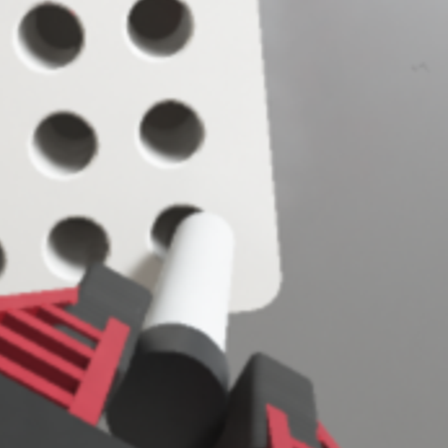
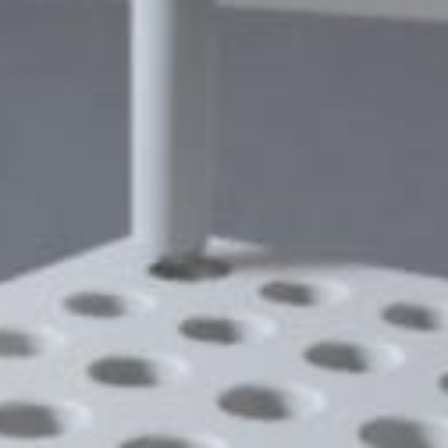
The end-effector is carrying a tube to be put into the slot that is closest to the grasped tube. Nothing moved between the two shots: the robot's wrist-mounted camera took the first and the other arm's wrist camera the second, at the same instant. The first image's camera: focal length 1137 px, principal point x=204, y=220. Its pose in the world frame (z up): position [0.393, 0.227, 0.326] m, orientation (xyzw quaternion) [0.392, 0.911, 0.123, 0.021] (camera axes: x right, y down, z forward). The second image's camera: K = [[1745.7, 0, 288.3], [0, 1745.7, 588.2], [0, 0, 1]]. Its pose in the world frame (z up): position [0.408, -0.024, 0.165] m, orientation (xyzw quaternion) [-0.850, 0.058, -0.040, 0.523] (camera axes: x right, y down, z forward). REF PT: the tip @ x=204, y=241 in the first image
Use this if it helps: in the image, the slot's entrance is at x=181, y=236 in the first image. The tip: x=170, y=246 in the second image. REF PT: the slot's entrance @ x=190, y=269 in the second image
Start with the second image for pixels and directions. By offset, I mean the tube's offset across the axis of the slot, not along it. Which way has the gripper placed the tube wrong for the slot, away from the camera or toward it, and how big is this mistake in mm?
Away from the camera, 4 mm.
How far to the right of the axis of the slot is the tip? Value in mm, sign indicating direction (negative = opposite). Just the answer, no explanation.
-3
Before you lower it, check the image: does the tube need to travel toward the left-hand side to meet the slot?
No
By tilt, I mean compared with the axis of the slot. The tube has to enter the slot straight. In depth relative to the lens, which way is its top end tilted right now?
Toward the lens
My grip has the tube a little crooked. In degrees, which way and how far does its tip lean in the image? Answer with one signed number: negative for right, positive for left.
2°
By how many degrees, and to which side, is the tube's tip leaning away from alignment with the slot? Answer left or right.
2 degrees, left
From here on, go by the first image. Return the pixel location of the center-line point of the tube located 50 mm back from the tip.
x=191, y=297
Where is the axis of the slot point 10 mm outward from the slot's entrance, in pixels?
x=182, y=248
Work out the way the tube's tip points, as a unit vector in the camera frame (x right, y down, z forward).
[0.05, -0.18, 0.98]
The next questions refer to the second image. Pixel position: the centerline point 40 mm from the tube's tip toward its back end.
x=174, y=20
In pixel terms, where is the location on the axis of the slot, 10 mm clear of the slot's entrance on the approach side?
x=189, y=213
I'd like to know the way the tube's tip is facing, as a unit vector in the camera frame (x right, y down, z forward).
[-0.05, 0.84, 0.54]
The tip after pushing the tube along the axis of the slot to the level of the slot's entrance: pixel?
x=171, y=263
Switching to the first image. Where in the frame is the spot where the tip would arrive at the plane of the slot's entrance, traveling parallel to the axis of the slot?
x=203, y=238
